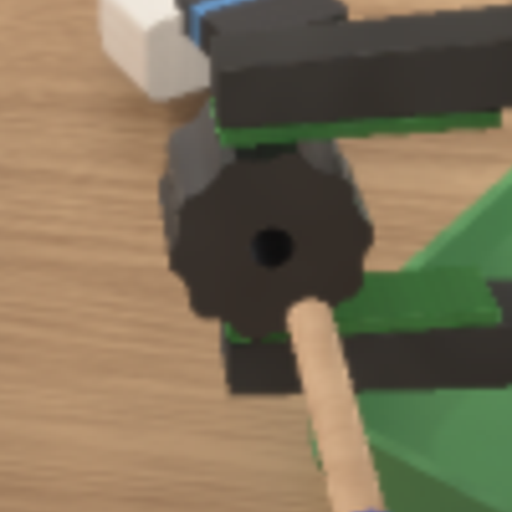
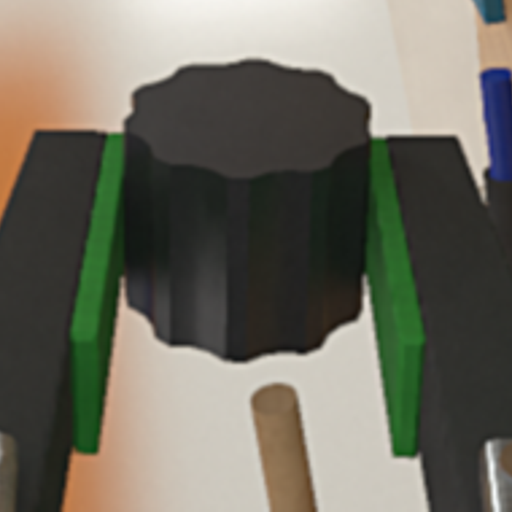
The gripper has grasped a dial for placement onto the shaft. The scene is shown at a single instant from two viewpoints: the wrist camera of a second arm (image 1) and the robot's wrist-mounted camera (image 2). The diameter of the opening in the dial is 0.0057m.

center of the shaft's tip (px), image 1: (309, 317)
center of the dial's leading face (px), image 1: (271, 248)
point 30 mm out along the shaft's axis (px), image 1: (273, 176)
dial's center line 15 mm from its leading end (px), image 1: (258, 196)
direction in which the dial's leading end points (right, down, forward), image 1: [0.06, 0.31, -0.95]
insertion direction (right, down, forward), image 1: [0.09, 0.46, -0.88]
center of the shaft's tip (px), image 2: (273, 398)
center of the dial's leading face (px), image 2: (245, 286)
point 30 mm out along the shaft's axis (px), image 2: (231, 157)
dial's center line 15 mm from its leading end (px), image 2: (247, 165)
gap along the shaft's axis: 13 mm
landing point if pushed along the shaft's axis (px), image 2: (262, 384)
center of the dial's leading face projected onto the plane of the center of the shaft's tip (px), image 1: (287, 311)

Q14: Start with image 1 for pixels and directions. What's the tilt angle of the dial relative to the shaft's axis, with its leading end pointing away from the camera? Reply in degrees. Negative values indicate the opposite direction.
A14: -10

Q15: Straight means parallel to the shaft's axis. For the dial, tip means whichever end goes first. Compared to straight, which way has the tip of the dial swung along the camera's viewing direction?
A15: Toward the camera

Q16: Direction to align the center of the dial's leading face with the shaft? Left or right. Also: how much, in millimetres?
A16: 2 mm right

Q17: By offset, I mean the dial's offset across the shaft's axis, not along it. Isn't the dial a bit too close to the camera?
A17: Yes

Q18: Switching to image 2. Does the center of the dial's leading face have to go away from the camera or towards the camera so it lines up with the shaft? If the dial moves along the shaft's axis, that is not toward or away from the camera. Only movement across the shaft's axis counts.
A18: towards

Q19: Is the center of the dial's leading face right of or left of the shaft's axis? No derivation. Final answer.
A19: left

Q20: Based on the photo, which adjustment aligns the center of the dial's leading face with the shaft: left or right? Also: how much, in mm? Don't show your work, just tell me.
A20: 1 mm right
